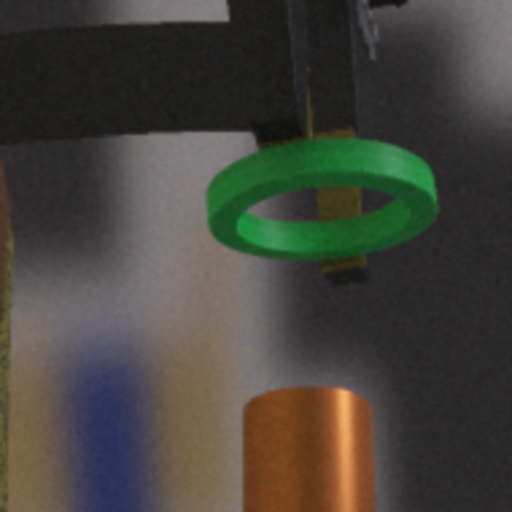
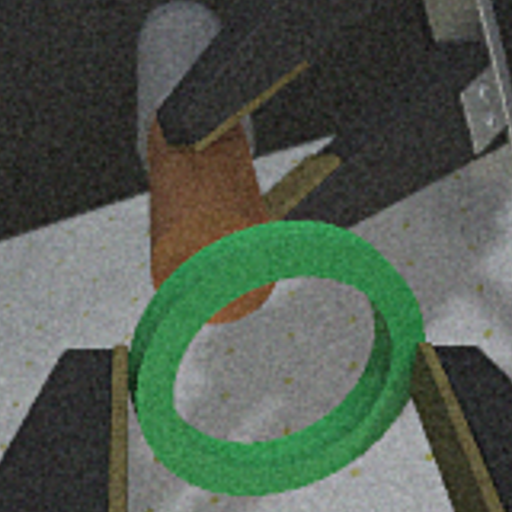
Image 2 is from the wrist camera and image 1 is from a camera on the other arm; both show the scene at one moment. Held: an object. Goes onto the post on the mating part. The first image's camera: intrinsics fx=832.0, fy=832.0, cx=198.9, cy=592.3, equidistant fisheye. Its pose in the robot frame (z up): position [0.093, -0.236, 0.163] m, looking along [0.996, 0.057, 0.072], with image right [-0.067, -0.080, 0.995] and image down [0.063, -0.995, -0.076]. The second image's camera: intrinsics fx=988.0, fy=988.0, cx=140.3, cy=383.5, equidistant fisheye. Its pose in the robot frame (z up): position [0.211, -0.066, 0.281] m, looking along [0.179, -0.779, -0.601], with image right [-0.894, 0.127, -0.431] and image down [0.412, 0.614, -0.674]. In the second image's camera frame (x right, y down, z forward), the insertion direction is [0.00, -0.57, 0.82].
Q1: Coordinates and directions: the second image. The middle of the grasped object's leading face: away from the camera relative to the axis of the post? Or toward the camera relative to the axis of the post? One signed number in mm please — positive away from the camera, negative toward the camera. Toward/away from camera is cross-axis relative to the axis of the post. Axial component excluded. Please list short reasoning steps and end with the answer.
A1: The second image: leading end at (271, 353), post at (215, 269)
The first image: leading end at (323, 221), post at (307, 411)
Let g be the gap along the axis, d the offset away from the second image's camera, and s the offset to the right in the second image
s ≈ 6.0 mm
In the second image it looks 12.0 mm out along the axis: 0.48 g + 0.88 d - 0.03 s = 12.0
In the first image it looks 32.9 mm out along the axis: 0.93 g - 0.02 d + 0.36 s = 32.9
Solving: g = 33.0 mm, d = -4.1 mm
Answer: -4.1

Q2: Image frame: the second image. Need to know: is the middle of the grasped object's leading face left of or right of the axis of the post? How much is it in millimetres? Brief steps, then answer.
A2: Leading end at (271, 353), post at (215, 269)
Gap along the axis ≈ 32.8 mm
Pushed straight on, it lands at (248, 241)
Its miss has a component of 37.5 px right
Scale that way ≈ 6.2 px/mm
Offset = 37.5 / 6.2 = 6.0 mm
Answer: Right, 6.0 mm

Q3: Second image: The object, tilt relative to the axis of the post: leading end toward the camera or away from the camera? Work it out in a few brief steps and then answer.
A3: Leading end at (271, 353)
10 mm back along its center line: (297, 397)
If it were straight, that would be at (280, 398)
The difference has a component of 3.0 px away from the camera
At about 6.48 px/mm, that's 3.0 / 6.48 = 0.5 mm
Its back end leans asin(0.5 / 10) = 3° that way, so its leading end points toward the camera
Answer: Toward

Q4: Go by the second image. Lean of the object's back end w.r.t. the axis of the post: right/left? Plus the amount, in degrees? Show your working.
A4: Leading end at (271, 353)
10 mm back along its center line: (297, 397)
If it were straight, that would be at (280, 398)
The difference has a component of 16.7 px right
At about 8.05 px/mm, that's 16.7 / 8.05 = 2.1 mm
Its back end leans asin(2.1 / 10) = 12° that way, so its leading end points left
Answer: Right, 12 degrees
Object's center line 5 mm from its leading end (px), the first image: (320, 195)
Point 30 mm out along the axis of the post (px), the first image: (302, 254)
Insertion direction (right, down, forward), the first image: [-0.02, 0.99, -0.15]
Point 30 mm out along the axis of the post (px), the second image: (229, 374)
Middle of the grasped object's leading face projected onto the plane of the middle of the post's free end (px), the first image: (331, 396)
